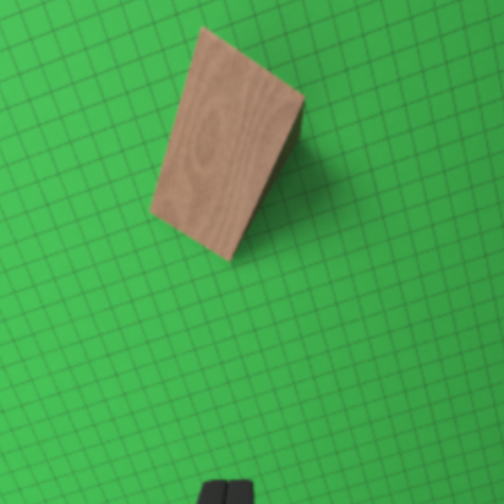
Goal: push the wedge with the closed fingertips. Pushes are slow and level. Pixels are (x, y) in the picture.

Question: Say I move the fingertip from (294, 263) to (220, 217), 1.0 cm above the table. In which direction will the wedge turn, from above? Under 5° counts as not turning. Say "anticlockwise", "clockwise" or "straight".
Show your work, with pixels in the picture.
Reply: In the picture, it goes mostly left.
The center of mass is at (231, 145). Projected to the push's height, it's at (232, 149).
The push's line passes below the center of mass.
Pushing left, below the center of mass, turns it clockwise.
Answer: clockwise
